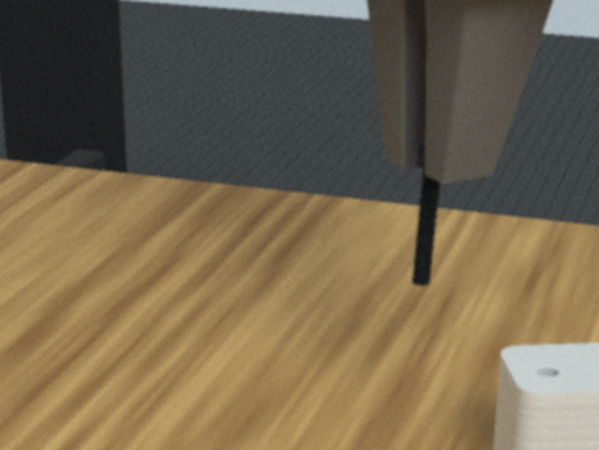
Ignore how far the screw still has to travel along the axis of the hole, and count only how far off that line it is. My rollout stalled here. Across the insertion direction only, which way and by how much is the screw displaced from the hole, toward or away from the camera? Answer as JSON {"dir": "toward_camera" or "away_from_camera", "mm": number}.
{"dir": "away_from_camera", "mm": 11.9}

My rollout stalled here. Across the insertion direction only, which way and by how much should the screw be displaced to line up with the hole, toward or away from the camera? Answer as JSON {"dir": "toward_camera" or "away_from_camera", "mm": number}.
{"dir": "toward_camera", "mm": 11.9}

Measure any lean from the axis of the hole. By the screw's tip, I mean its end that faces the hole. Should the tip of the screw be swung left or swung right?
It should be swung right.

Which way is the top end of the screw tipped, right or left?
It's tipped right.

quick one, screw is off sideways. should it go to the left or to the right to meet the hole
to the right

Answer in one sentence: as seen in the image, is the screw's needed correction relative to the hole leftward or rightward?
Its needed correction is rightward.
